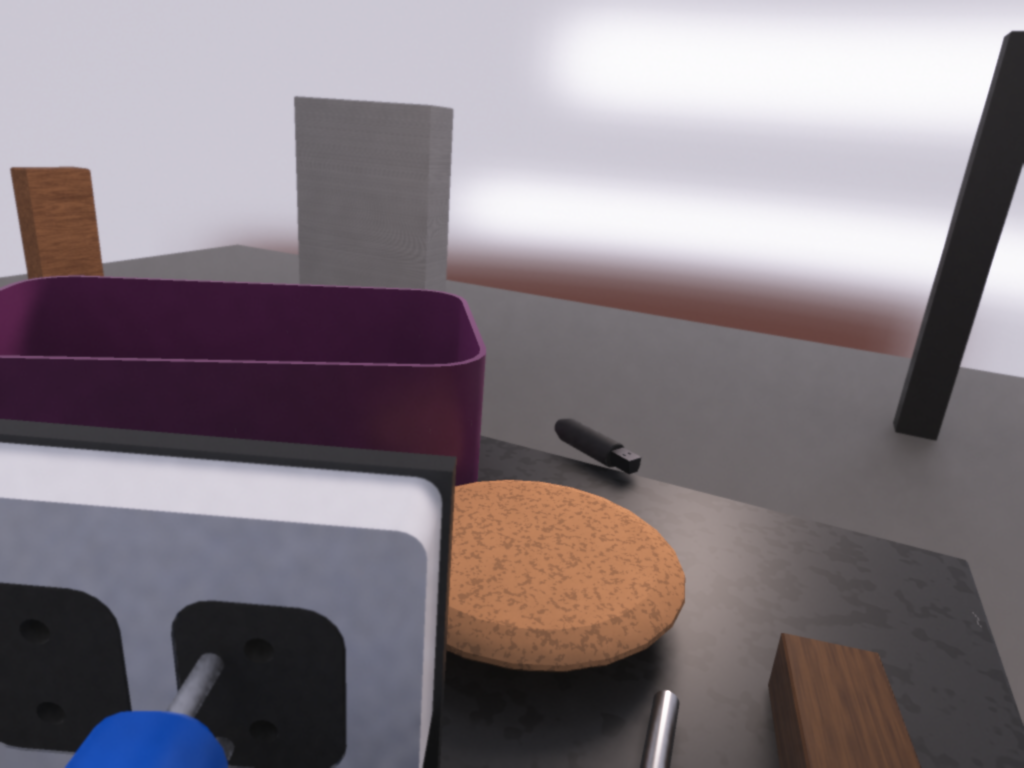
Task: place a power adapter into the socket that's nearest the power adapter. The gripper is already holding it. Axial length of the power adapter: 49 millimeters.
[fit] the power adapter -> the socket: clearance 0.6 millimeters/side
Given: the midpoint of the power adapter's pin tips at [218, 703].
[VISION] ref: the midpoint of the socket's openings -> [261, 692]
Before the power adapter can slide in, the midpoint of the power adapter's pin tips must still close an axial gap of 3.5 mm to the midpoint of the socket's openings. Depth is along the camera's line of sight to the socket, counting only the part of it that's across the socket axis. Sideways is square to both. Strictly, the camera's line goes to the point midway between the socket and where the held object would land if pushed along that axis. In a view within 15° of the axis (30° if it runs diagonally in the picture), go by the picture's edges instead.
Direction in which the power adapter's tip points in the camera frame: [0.03, -0.34, 0.94]
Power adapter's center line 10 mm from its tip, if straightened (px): [192, 750]
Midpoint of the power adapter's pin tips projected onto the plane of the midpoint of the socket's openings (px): [226, 688]

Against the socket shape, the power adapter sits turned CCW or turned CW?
CCW

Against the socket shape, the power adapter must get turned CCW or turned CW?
CW

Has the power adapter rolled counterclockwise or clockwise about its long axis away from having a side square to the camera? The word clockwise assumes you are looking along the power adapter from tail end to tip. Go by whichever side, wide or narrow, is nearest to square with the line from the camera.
Counterclockwise
